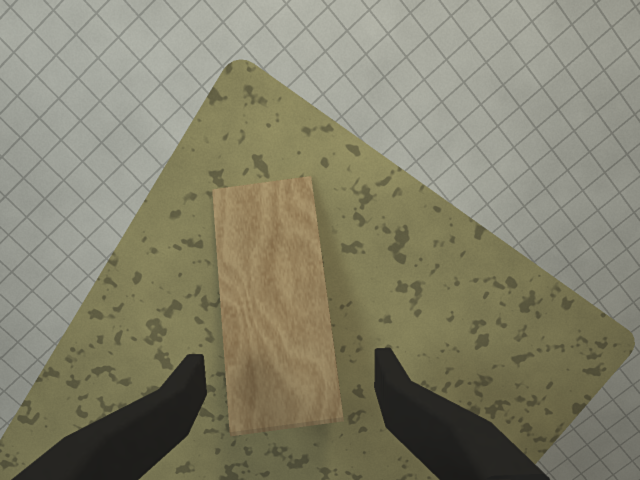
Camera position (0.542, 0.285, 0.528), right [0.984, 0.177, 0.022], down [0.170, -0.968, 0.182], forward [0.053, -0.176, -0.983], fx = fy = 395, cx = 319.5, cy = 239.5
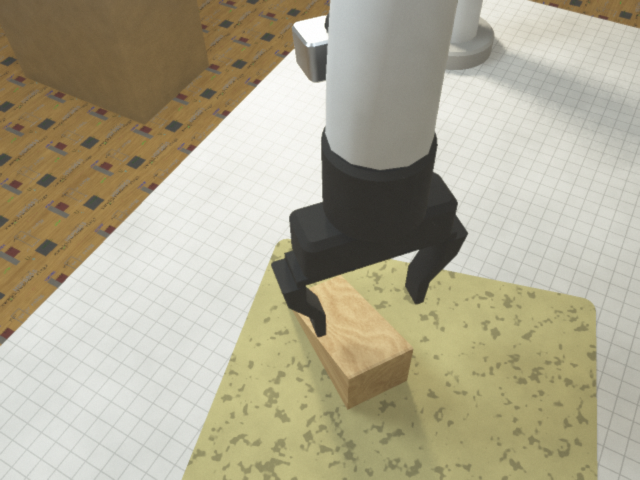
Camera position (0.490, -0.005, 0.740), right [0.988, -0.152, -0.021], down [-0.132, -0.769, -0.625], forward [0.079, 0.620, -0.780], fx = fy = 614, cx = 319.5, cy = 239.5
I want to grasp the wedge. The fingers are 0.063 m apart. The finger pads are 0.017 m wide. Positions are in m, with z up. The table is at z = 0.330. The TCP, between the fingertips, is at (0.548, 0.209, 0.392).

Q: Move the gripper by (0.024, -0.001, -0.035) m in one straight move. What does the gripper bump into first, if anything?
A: The wedge

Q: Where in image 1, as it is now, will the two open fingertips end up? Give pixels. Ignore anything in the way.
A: (276, 346) and (411, 341)

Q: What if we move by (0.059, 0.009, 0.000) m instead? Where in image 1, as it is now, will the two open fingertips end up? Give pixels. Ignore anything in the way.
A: (365, 377) and (530, 372)

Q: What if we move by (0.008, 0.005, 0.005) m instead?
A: (224, 373) and (399, 367)
